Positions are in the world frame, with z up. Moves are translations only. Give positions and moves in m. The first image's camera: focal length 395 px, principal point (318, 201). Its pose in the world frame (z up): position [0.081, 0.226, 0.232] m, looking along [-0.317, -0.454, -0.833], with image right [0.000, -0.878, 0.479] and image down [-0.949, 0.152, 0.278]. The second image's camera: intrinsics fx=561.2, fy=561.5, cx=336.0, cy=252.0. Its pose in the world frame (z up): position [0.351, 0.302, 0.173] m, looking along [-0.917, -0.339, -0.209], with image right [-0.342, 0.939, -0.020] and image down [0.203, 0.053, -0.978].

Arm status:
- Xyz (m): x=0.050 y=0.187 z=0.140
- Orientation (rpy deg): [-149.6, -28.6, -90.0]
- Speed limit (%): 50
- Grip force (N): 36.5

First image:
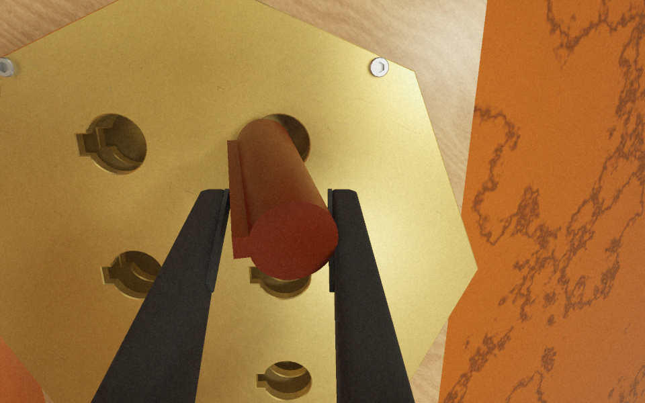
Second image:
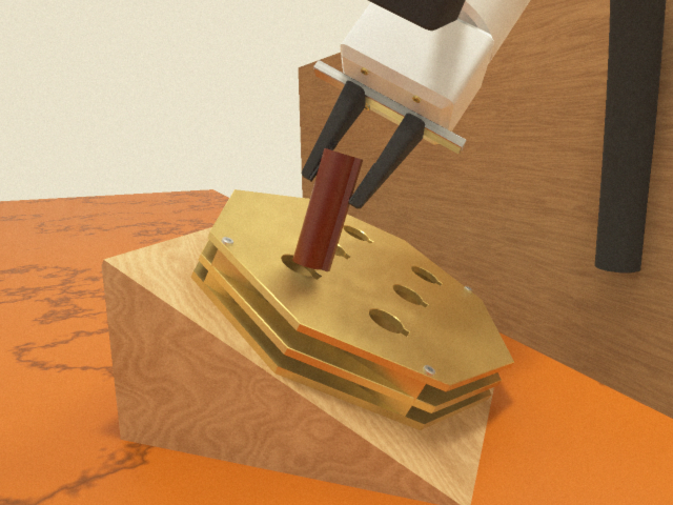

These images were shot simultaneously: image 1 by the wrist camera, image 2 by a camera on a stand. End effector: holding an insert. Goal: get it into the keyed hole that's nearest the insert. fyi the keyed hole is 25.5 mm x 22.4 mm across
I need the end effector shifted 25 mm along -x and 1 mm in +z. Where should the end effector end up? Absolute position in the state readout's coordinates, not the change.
x=0.025 y=0.187 z=0.141
